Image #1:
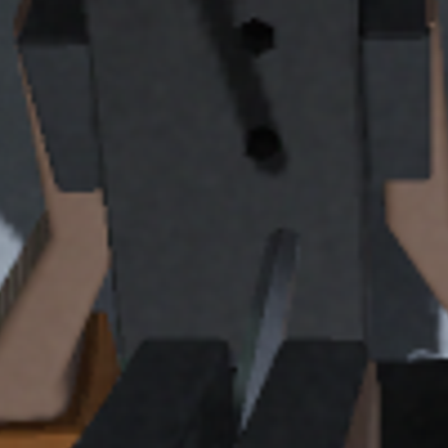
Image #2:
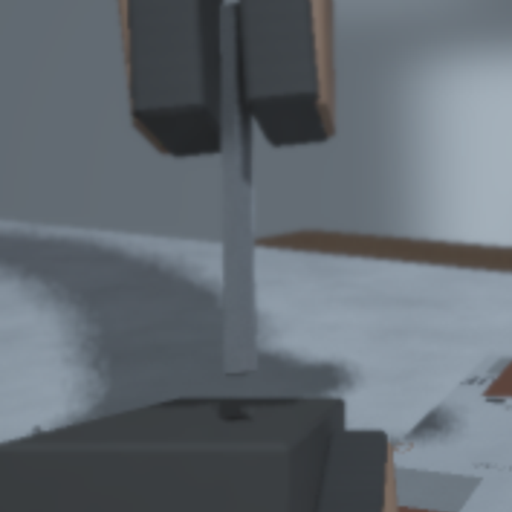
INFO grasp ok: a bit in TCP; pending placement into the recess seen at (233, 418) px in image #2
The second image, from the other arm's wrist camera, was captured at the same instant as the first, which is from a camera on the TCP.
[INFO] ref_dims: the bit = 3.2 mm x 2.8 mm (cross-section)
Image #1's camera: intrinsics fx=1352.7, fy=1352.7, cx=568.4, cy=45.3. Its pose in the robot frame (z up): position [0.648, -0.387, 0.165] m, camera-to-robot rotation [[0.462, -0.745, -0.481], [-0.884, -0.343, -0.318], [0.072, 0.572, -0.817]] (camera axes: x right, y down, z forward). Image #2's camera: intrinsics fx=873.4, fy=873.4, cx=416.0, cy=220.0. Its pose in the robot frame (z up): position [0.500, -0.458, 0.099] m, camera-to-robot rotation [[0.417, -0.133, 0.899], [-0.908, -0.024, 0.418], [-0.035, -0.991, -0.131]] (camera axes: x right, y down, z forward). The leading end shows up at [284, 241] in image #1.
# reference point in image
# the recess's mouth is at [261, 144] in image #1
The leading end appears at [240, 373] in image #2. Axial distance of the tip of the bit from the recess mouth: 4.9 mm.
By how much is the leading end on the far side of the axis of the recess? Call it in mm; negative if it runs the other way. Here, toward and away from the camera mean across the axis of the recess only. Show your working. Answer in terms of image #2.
Image #2: leading end at [240, 373], recess at [233, 418]
Image #1: leading end at [284, 241], recess at [261, 144]
Let g be the gap along the axis, d the offset away from image #2's camera, and s the offset to the right in image #2
s ≈ 0.6 mm
In image #2 it looks 4.2 mm out along the axis: 1.0 g + 0.09 d = 4.2
In image #1 it looks 8.0 mm out along the axis: 0.41 g - 0.81 d - 0.41 s = 8.0
Solving: g = 4.9 mm, d = -7.7 mm
Answer: -7.7

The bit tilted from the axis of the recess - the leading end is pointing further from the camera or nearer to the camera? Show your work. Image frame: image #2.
Leading end at [240, 373]
30 mm back along its center line: [236, 61]
If it were straight, that would be at [249, 66]
The difference has a component of 4.8 px nearer to the camera
At about 3.12 px/mm, that's 4.8 / 3.12 = 1.5 mm
Its back end leans asin(1.5 / 30) = 3° that way, so its leading end points further from the camera
Answer: Further

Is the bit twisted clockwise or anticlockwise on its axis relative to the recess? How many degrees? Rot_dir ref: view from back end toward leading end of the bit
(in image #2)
Unclear from this view: somewhere between 15 deg clockwise and 17 deg anticlockwise. I'd look again from closer, or from another side.

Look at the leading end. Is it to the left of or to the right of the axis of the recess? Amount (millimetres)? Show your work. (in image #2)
Leading end at [240, 373], recess at [233, 418]
Gap along the axis ≈ 4.9 mm
Pushed straight in, it lands at [239, 425]
Its miss has a component of 6.0 px to the right
Scale that way ≈ 10.42 px/mm
Offset = 6.0 / 10.42 = 0.6 mm
Answer: 0.6 mm right

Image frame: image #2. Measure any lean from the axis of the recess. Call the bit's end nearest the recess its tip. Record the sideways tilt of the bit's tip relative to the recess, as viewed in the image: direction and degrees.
Right, 2°

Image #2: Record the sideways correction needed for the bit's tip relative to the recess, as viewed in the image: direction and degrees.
Left, 2°
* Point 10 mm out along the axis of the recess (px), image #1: [250, 192]
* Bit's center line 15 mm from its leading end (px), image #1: [264, 340]
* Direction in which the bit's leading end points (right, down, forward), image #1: [-0.08, -0.39, 0.92]
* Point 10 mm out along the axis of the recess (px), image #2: [236, 320]
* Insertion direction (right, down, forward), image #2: [0.00, 0.99, -0.14]
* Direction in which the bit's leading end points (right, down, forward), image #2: [0.03, 1.00, -0.08]
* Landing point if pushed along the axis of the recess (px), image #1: [289, 216]

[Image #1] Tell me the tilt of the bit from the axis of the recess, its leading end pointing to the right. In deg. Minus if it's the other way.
1

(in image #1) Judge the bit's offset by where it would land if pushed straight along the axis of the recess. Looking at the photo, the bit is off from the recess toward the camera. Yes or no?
No

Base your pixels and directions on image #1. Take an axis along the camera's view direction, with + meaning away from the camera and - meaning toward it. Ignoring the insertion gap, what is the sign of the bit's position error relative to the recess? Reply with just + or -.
+
